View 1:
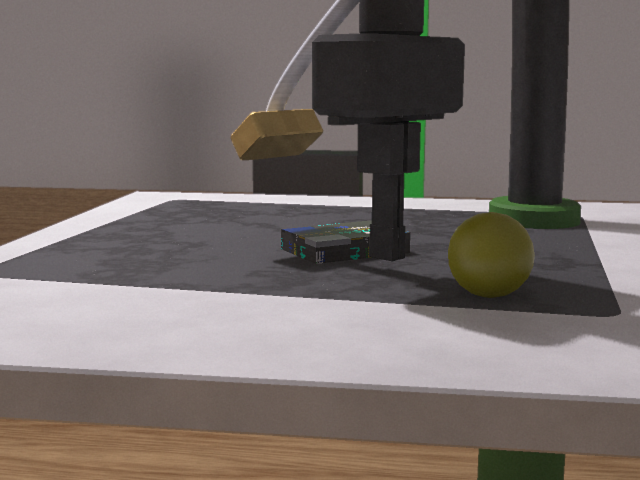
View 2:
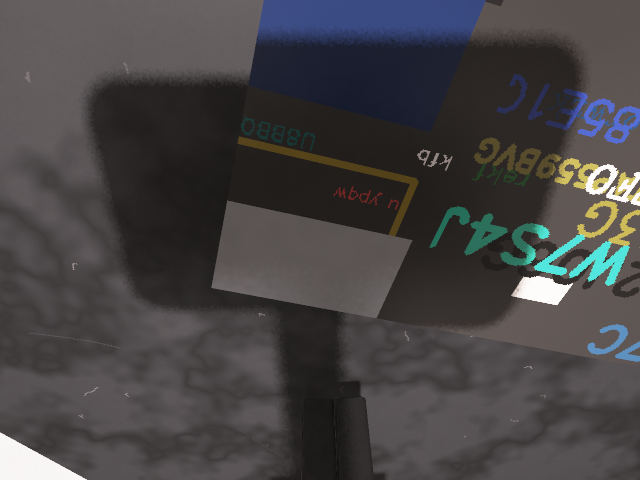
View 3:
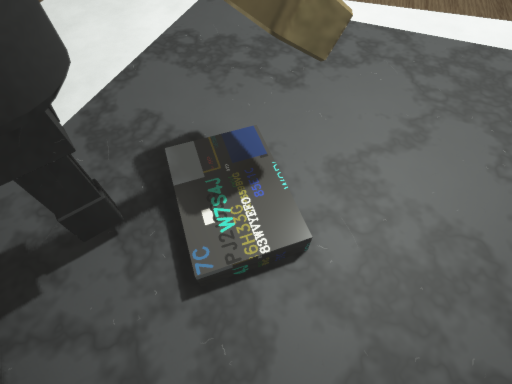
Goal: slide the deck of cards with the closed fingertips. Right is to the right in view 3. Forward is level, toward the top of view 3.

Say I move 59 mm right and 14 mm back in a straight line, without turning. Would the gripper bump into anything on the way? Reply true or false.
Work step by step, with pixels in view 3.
Path of the gripper's tip: [99, 221] to [199, 243]
Height above the table: 10 mm to 10 mm
After 38 mm, a finger hits the deck of cards at [186, 232].
Answer: true
